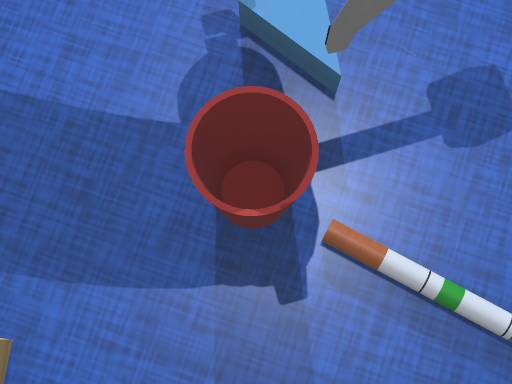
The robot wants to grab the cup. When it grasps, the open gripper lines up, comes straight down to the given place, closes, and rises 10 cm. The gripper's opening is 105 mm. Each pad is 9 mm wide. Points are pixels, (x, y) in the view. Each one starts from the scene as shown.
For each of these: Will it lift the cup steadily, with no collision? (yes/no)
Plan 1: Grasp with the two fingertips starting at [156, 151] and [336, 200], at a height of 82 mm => yes
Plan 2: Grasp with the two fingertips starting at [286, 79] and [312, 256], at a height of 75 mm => no
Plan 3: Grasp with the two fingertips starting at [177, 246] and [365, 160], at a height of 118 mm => no
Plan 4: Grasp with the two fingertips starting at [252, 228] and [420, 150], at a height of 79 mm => no
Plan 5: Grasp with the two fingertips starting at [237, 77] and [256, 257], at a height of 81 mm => yes
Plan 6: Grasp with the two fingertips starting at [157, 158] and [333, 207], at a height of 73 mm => yes
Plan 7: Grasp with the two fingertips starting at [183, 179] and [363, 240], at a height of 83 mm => no
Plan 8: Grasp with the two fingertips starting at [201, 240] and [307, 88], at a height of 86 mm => yes
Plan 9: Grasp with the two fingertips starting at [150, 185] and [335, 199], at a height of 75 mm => yes
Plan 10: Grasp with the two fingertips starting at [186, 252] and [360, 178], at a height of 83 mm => no
